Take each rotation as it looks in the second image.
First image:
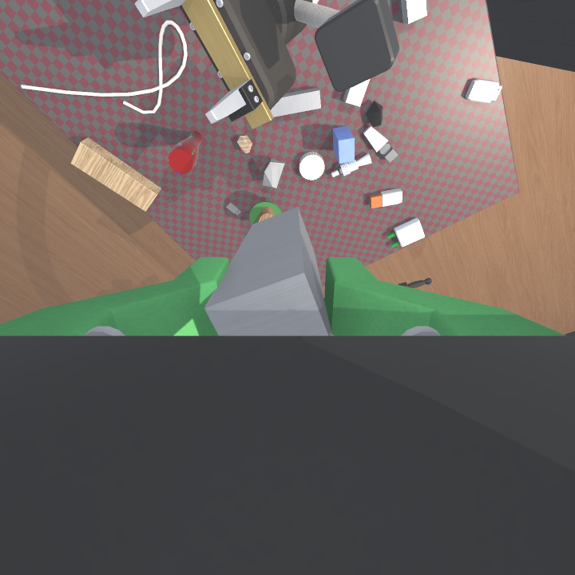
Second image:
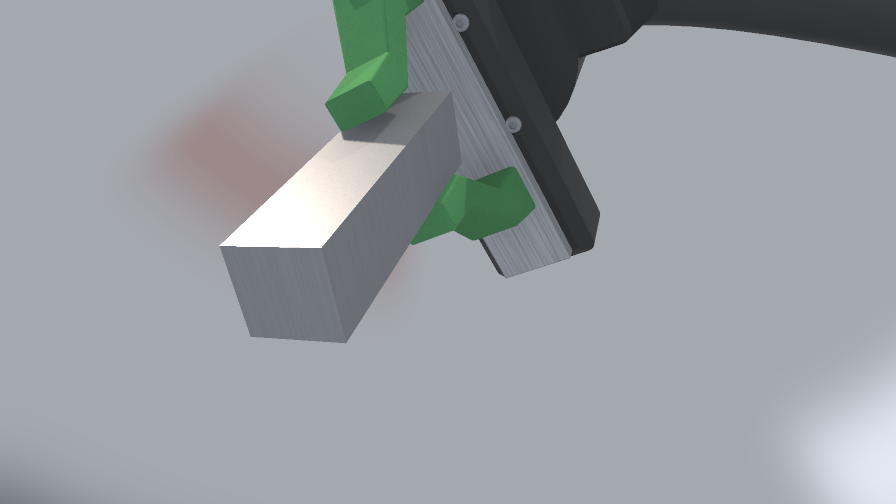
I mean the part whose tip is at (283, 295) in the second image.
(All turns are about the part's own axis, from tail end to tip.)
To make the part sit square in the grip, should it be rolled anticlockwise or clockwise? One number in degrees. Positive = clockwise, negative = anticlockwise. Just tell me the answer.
-21

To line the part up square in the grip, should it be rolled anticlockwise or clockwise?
Anticlockwise
